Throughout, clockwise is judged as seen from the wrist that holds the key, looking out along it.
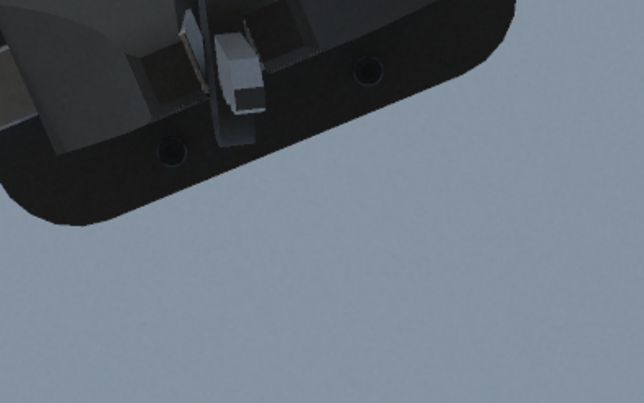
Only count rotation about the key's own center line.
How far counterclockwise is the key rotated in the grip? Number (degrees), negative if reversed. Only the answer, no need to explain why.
16
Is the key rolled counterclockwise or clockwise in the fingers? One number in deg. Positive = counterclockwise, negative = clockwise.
16
